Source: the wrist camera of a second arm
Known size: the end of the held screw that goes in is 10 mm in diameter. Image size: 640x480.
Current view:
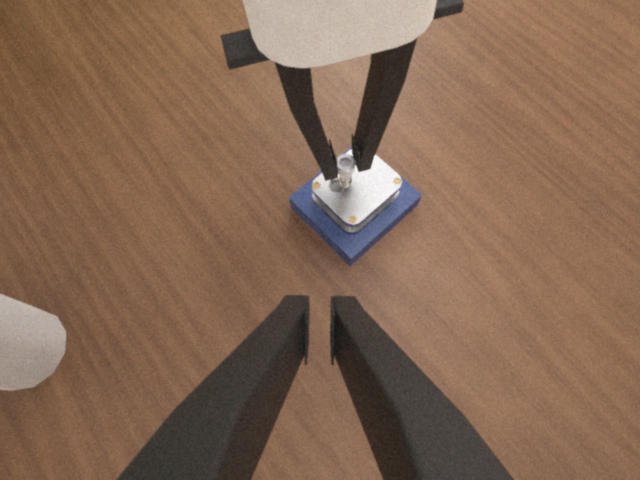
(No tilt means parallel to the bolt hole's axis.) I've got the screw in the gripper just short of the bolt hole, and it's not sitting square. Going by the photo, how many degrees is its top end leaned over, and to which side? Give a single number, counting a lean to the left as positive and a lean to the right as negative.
2°
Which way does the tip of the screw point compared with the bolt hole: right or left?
Right
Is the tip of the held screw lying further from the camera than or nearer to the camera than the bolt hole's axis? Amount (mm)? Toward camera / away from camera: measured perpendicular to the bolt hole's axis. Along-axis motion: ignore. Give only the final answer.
Further, 2 mm
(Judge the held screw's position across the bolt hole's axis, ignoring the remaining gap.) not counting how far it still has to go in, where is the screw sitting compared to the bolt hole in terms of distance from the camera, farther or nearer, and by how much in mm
farther, 2 mm
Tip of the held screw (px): x=345, y=182
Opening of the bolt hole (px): x=337, y=184
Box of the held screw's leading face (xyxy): [339, 177, 351, 187]
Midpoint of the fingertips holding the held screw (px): x=344, y=164
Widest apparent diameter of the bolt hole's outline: 14 px
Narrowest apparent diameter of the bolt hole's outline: 12 px
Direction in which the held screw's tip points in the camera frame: [0.06, 0.38, 0.92]
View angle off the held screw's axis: 30°
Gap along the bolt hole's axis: 1 mm
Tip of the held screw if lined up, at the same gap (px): x=337, y=184
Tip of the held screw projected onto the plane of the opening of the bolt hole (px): x=345, y=183
